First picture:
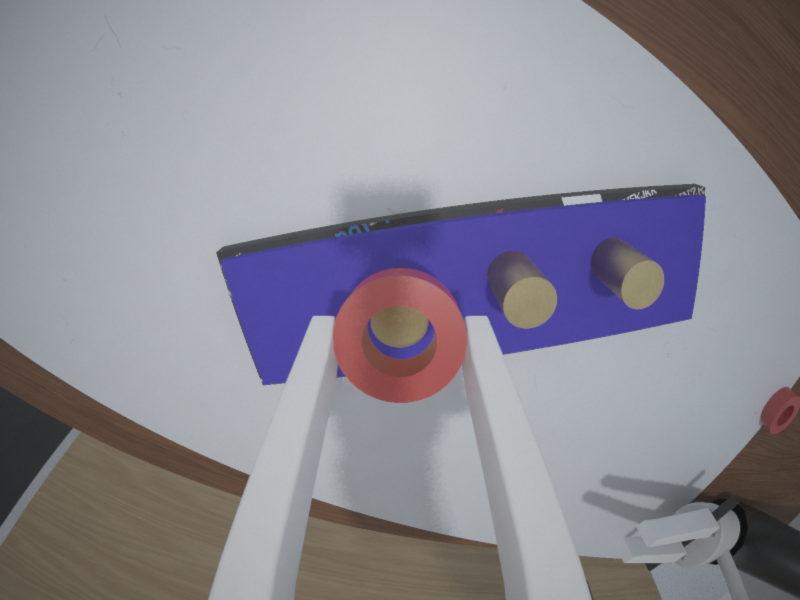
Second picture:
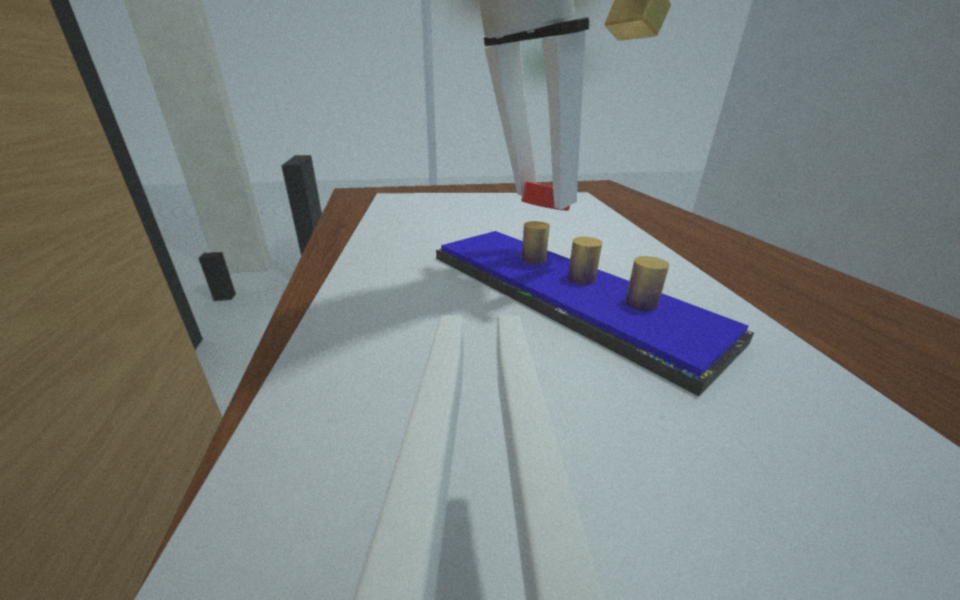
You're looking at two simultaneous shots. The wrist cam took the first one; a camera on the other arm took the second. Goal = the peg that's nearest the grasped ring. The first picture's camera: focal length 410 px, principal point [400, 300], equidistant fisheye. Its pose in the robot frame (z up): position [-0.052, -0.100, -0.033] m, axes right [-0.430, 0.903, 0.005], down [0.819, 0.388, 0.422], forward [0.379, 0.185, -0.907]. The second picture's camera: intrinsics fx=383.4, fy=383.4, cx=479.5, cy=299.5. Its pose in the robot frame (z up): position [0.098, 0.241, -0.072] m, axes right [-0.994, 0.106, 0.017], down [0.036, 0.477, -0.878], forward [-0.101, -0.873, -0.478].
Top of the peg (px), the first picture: [399, 322]
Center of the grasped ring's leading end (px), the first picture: [401, 327]
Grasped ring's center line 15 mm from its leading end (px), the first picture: [399, 341]
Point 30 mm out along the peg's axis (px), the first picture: [399, 367]
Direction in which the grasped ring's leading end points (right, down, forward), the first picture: [0.04, -0.22, 0.97]
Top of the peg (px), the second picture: [536, 224]
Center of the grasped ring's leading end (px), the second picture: [544, 205]
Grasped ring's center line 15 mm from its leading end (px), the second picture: [549, 187]
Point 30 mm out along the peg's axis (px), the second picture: [540, 188]
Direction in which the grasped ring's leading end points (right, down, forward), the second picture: [-0.18, 0.92, 0.34]
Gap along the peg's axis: 16 mm
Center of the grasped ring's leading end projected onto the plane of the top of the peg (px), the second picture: [543, 223]
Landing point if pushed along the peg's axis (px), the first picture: [400, 307]

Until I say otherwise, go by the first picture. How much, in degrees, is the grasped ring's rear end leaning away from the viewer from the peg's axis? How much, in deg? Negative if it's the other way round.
-12

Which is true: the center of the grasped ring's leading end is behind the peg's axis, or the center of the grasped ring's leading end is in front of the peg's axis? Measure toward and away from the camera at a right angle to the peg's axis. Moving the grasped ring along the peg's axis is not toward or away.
In front

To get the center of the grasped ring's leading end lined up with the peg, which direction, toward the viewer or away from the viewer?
Away

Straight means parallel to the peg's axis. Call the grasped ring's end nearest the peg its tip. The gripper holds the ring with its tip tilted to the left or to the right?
The tip is tilted to the right.

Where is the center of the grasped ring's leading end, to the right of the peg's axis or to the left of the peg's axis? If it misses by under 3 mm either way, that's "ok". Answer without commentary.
ok

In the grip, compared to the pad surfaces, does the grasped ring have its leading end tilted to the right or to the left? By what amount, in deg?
Right, 2°
